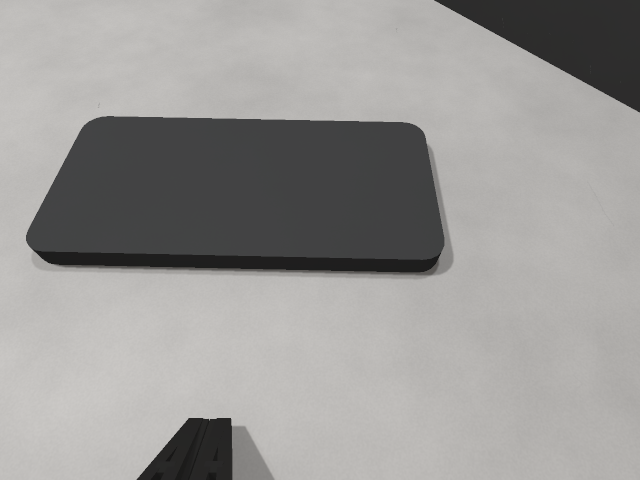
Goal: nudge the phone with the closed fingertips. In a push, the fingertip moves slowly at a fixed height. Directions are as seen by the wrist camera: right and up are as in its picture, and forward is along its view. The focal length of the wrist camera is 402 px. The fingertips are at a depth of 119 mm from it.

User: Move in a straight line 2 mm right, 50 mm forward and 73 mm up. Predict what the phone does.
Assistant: It slides along with almost no turn.

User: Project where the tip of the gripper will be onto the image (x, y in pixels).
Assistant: (246, 194)
